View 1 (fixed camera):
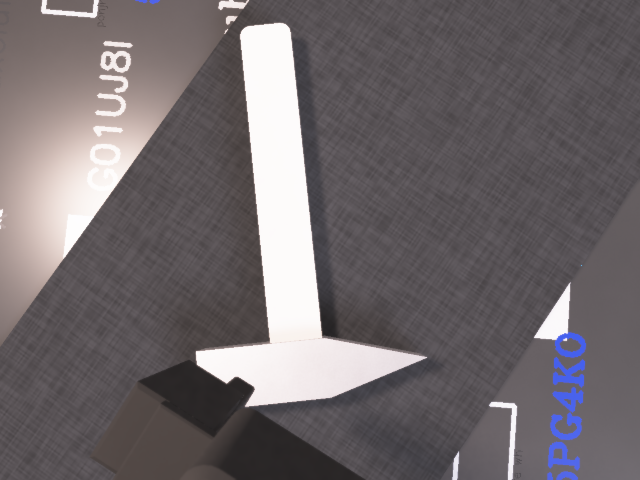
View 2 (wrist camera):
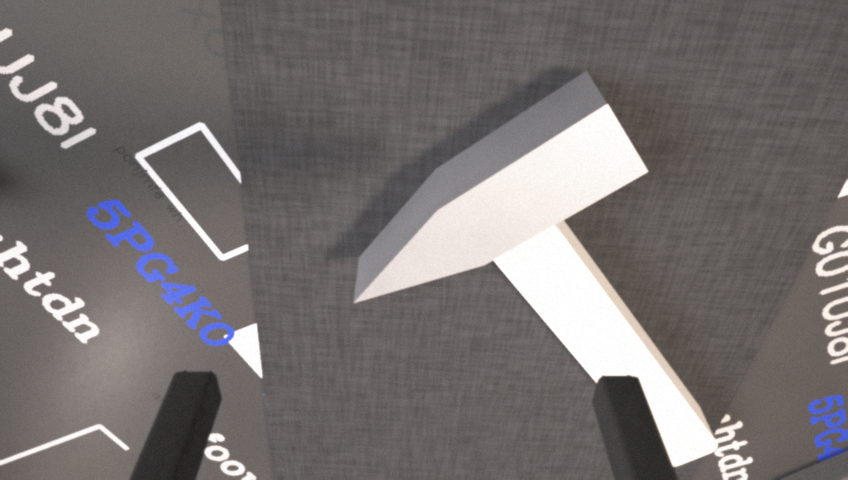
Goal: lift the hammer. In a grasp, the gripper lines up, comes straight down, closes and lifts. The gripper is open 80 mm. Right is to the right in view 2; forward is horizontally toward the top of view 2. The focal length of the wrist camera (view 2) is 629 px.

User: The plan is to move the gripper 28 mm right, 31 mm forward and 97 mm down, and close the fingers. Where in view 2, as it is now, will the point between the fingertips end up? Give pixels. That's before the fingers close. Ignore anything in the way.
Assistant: (497, 80)

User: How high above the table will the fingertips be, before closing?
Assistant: 13 mm

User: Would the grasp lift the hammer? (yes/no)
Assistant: no

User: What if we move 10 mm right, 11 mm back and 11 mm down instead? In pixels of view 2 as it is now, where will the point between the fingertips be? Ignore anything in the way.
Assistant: (449, 378)

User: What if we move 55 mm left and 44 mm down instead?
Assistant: (209, 260)

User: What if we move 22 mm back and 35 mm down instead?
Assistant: (410, 342)

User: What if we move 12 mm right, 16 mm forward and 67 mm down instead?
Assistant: (449, 166)
